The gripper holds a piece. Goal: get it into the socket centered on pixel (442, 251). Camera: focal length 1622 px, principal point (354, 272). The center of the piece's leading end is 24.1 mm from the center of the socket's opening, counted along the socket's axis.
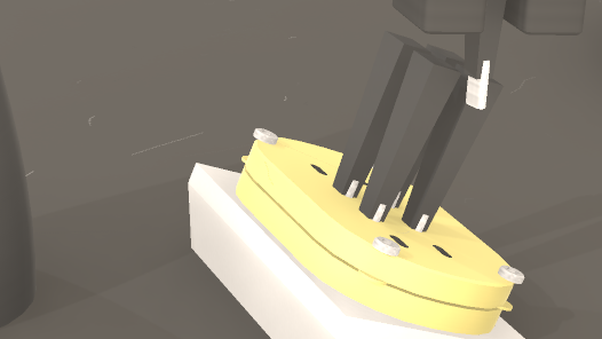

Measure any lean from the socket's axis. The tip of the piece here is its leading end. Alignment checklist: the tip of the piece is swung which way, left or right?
right
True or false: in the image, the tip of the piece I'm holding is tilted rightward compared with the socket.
True
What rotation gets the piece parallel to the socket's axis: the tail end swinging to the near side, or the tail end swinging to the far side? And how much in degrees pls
7° to the far side
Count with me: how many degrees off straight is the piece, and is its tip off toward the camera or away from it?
7 degrees, away from the camera.
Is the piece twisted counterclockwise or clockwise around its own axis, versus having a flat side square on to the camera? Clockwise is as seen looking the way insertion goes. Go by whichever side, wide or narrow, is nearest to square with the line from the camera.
counterclockwise
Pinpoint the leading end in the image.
(475, 105)
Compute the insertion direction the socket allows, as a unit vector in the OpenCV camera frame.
[-0.38, 0.88, 0.28]
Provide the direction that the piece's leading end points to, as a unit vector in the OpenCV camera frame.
[-0.07, 0.93, 0.36]
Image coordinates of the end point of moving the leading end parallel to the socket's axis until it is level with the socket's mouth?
(416, 239)
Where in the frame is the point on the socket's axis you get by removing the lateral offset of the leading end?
(502, 117)
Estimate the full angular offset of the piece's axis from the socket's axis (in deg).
19
